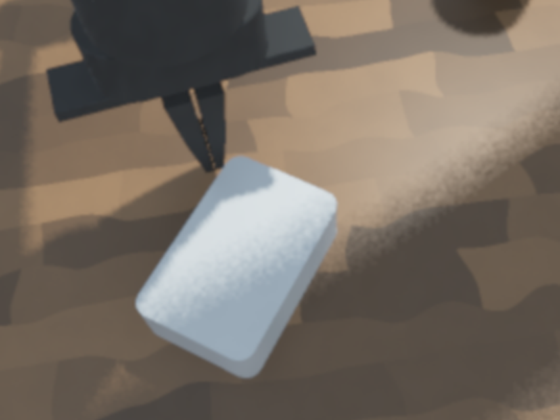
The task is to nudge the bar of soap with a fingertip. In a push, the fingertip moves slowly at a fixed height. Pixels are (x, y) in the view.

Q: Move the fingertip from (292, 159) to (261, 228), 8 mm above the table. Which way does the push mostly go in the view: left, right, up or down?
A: down

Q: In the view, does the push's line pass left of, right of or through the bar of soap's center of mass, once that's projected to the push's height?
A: Through it

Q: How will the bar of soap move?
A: It slides along with almost no turn.
